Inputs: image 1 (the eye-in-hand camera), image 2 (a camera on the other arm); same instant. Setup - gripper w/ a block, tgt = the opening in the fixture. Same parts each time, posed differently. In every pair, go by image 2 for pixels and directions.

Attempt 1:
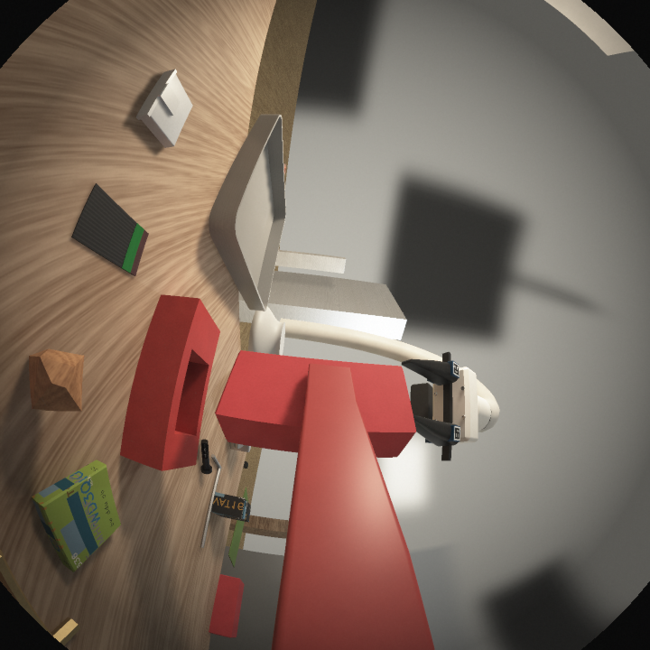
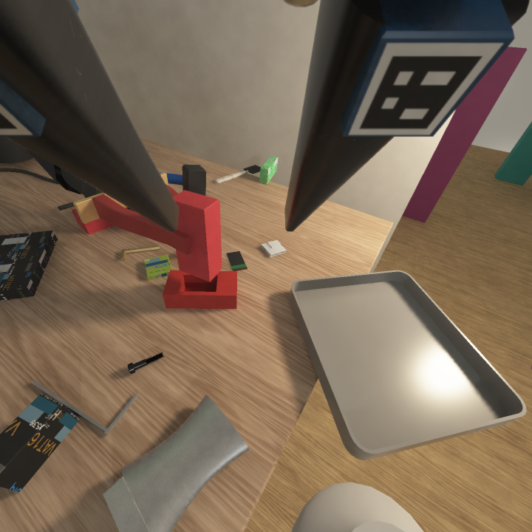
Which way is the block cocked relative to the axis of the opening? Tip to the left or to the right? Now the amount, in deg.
0°
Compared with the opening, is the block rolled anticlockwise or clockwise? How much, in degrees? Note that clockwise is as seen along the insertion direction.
Clockwise, 28°
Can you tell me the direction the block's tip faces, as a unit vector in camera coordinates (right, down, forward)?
[-0.07, 0.76, 0.65]

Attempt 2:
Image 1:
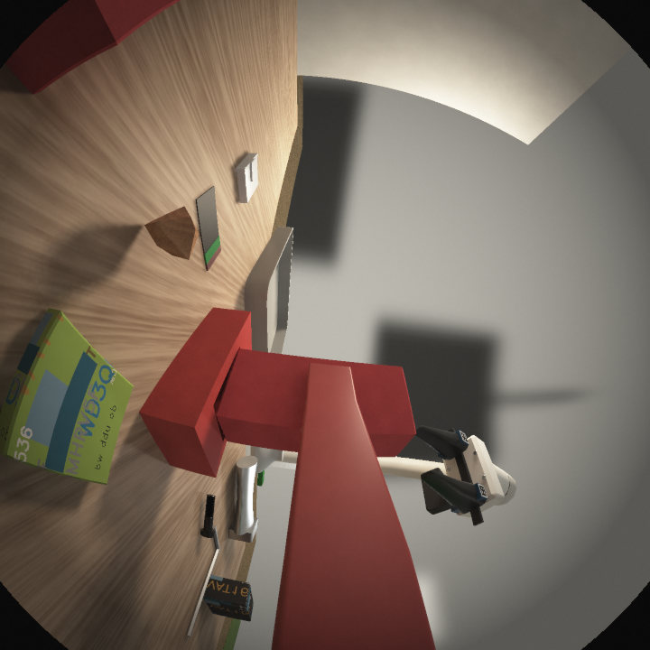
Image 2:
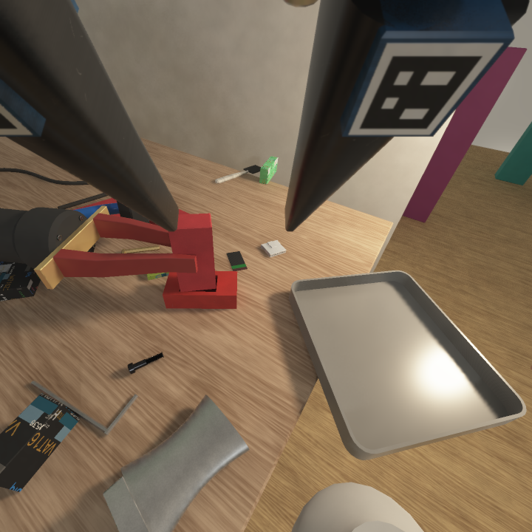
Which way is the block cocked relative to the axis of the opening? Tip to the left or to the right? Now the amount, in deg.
0°
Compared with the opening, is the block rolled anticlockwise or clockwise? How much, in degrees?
Anticlockwise, 8°
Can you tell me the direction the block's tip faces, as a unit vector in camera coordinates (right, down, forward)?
[-0.07, 0.74, 0.67]

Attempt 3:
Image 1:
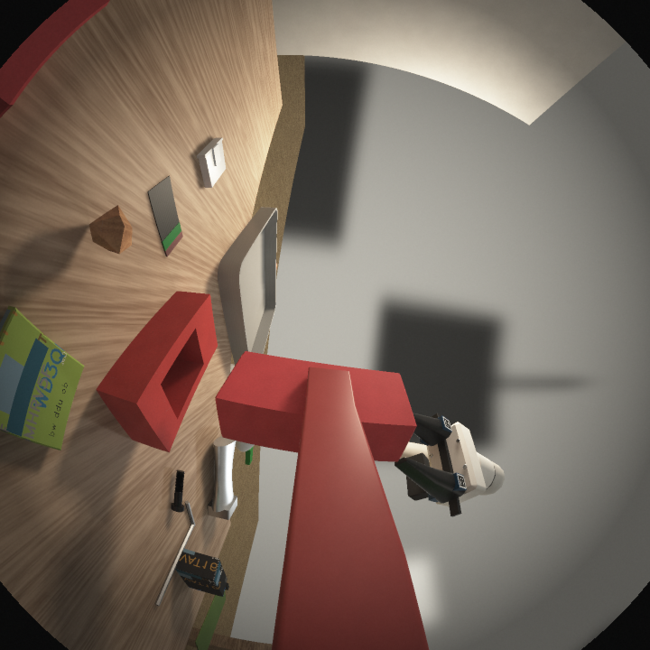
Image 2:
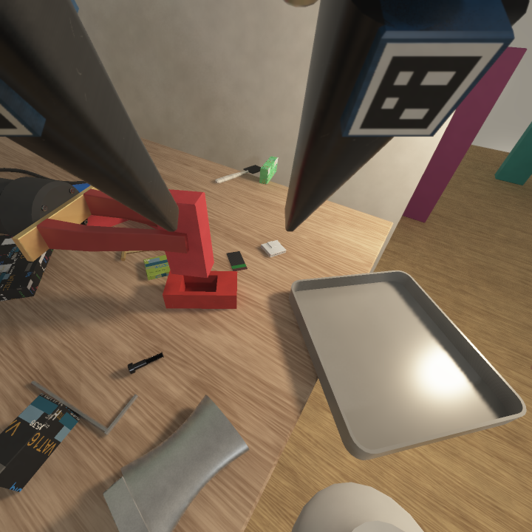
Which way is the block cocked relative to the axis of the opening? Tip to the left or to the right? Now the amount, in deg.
Right, 3°
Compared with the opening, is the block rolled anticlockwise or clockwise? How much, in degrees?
Clockwise, 11°
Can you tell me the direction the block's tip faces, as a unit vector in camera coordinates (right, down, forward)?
[-0.02, 0.74, 0.67]
